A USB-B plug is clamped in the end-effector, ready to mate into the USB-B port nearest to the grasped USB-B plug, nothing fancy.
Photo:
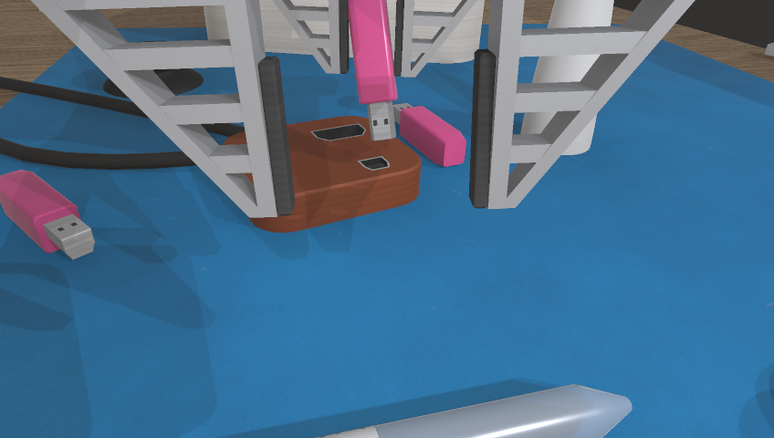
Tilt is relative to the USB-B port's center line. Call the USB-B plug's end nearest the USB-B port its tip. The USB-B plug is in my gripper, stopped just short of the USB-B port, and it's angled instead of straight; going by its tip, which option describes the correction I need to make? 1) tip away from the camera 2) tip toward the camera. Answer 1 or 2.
1
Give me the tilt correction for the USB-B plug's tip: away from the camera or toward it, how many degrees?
Away from the camera, 18.7°
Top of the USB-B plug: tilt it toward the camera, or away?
Toward
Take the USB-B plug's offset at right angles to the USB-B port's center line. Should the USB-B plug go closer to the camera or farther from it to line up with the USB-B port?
Farther
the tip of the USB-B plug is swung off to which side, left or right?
right
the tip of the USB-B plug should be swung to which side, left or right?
left
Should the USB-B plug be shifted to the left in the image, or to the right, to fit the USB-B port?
It should be shifted to the left.
